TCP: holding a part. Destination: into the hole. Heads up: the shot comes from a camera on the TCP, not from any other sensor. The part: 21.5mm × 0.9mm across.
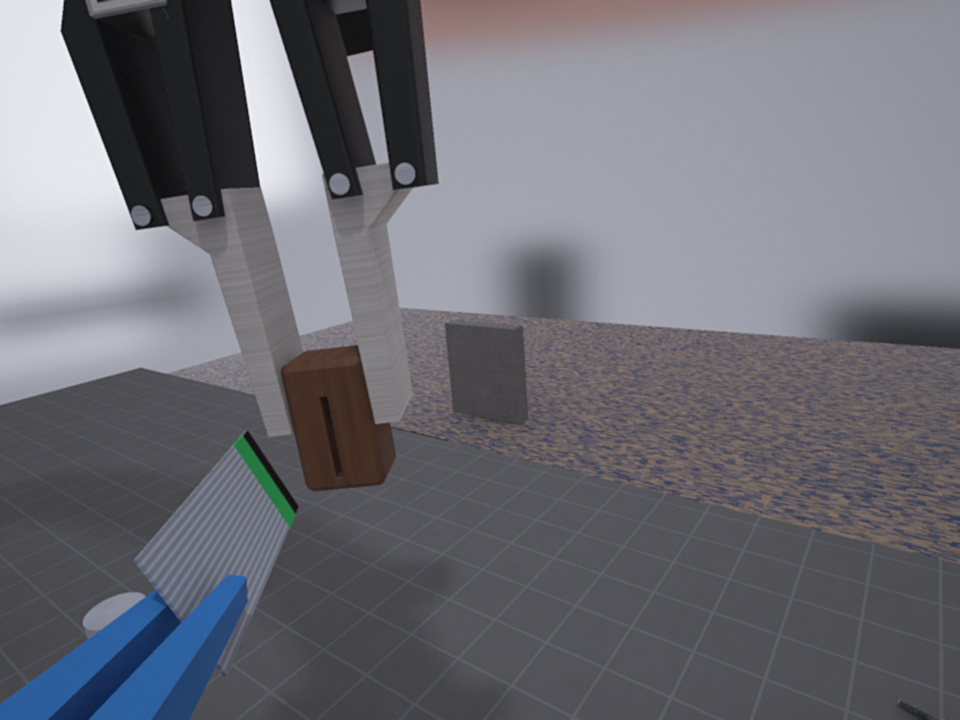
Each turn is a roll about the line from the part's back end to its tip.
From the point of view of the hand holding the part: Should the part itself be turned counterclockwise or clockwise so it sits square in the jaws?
clockwise
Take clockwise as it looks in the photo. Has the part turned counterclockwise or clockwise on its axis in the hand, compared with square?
counterclockwise
